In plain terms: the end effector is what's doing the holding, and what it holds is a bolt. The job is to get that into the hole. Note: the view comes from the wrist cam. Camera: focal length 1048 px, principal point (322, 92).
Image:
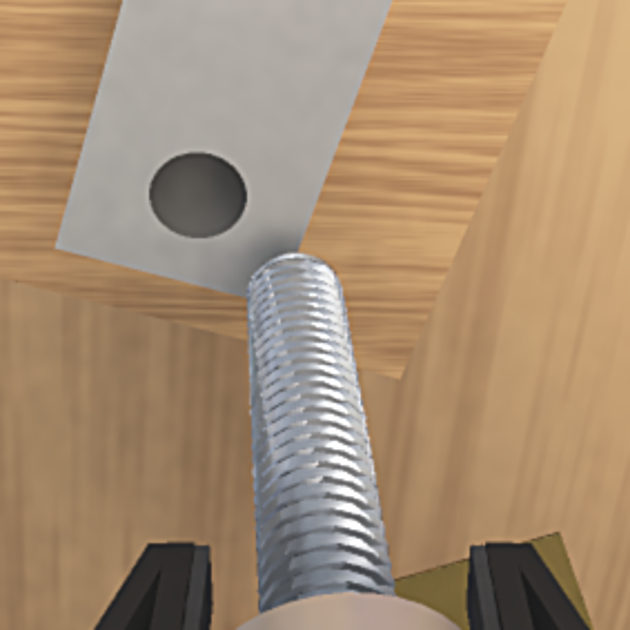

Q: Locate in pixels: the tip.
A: (294, 290)

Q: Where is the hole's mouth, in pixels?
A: (198, 196)

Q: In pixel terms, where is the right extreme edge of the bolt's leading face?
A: (340, 291)

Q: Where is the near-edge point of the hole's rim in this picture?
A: (199, 152)

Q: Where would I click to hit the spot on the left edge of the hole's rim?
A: (149, 193)

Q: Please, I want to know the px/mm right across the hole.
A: 7.8

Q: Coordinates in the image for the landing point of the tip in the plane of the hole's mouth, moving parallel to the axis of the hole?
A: (293, 250)

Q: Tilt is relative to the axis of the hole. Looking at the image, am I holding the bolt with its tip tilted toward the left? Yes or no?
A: Yes

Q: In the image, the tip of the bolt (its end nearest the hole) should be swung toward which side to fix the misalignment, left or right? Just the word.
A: right

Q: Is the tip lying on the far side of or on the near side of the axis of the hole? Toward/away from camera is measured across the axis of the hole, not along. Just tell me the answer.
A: Far side

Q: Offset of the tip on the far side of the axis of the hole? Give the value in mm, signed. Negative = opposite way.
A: 7
